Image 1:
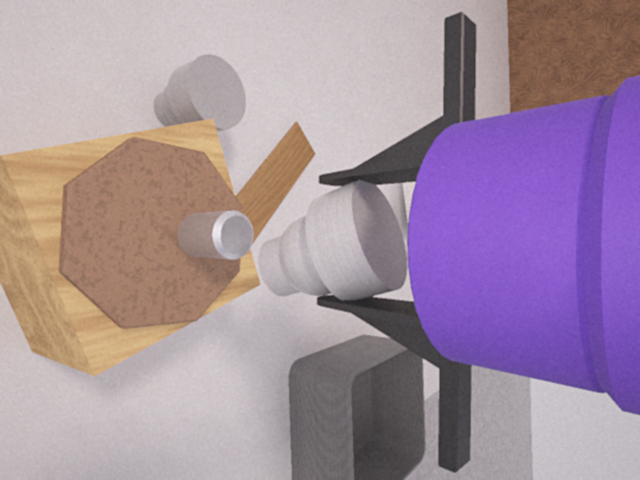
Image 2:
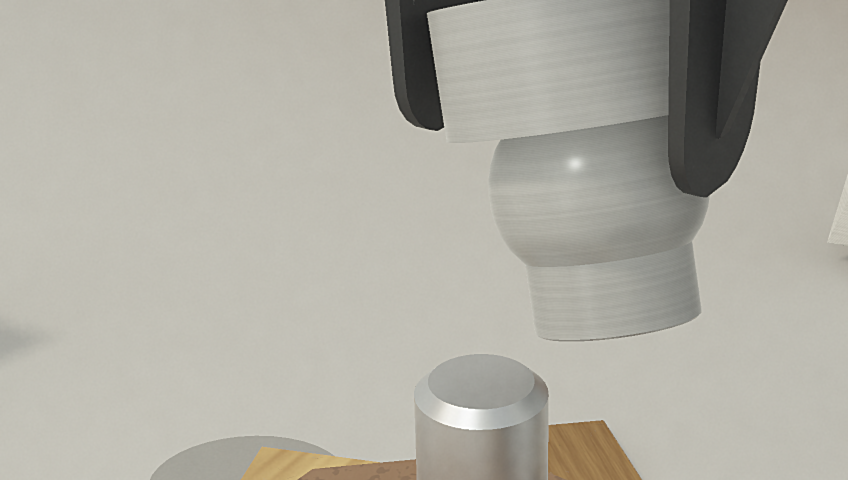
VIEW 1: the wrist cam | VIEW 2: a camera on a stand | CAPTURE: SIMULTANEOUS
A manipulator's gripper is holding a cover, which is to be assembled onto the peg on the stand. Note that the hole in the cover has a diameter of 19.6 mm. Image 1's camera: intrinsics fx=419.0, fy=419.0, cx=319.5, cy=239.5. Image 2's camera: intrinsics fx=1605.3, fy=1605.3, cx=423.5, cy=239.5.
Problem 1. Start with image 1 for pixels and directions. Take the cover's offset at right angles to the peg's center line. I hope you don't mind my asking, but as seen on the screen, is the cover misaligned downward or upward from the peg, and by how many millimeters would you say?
Downward, 12.2 mm
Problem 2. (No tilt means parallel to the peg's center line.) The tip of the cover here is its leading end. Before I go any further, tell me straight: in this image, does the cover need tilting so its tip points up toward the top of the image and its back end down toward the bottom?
Yes
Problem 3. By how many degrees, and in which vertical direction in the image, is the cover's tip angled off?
18° down
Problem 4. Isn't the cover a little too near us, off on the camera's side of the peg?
No
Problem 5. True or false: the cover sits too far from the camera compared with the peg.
True
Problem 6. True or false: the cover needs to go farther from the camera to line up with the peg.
False
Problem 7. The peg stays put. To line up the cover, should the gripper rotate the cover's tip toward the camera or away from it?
Rotate the tip 11° away from the camera.
